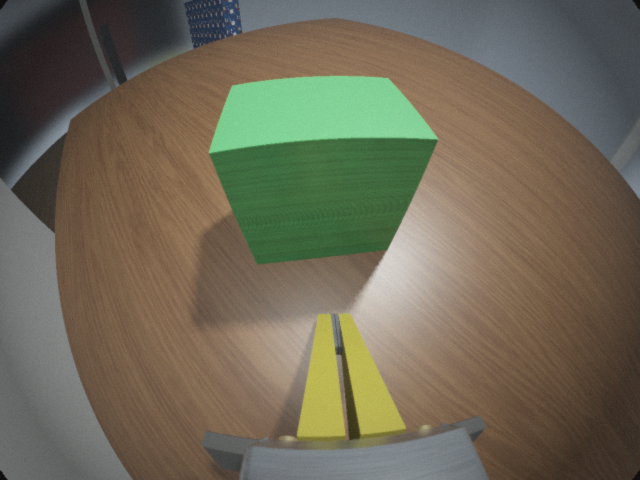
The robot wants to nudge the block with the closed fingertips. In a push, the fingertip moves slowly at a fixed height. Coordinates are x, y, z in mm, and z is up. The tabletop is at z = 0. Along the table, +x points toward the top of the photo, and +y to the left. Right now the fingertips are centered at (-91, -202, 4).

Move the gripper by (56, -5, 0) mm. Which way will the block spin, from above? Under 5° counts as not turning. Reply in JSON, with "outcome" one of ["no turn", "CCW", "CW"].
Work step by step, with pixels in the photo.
The push goes from (334, 317) to (339, 233).
In the photo, it goes mostly up.
The center of mass is at (318, 172). Projected to the push's height, it's at (317, 215).
The push's line passes right of the center of mass.
Pushing up, right of the center of mass, turns it counterclockwise.
Answer: {"outcome": "CCW"}

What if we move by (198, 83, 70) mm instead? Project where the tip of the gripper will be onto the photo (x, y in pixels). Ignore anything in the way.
(238, 61)

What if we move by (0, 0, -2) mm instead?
(334, 318)
